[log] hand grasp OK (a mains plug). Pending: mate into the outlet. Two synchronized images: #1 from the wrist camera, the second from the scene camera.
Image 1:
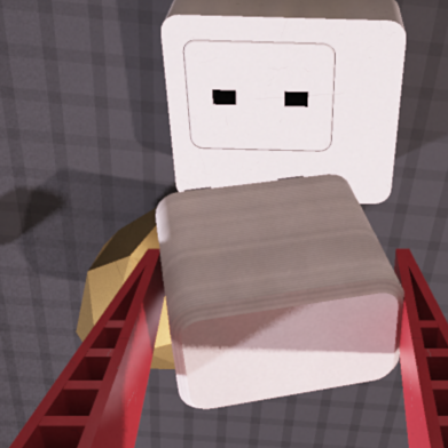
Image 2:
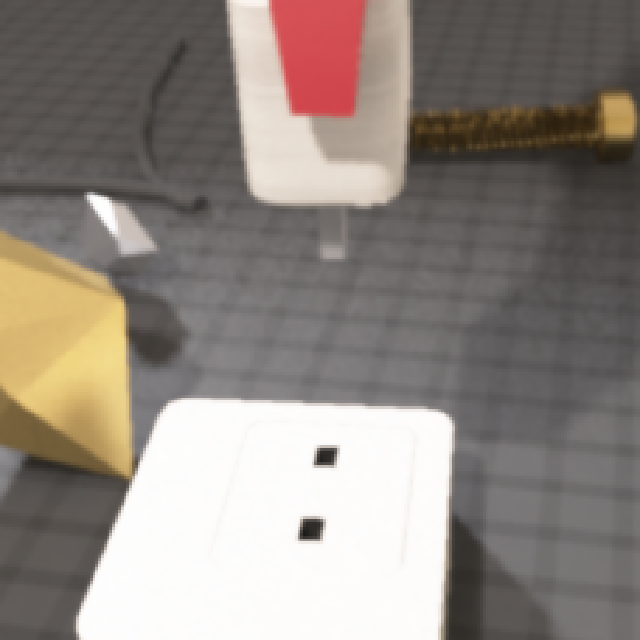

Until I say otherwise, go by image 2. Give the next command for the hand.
Swing the mains plug's back end 13 degrees away from the viewer, pivoting on its leading end. Shift the mains plug 5.9 mm to the left and 1.0 mm away from the viewer. Then guide it straight in.
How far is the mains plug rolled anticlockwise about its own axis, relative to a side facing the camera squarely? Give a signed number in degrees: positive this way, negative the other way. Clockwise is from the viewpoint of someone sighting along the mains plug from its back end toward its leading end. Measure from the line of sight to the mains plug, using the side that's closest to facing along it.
-7
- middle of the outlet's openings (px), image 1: (260, 98)
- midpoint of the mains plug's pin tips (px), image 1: (244, 188)
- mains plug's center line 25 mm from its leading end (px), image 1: (262, 249)
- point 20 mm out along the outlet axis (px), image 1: (256, 128)
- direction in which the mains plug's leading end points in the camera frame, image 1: [-0.23, -0.59, 0.77]
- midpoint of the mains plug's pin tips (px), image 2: (339, 208)
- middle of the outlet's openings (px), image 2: (319, 491)
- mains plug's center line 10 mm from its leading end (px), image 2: (336, 163)
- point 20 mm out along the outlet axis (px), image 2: (315, 405)
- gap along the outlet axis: 62.1 mm
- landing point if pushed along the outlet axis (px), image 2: (349, 493)
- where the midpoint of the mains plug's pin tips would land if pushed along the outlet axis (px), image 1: (260, 79)
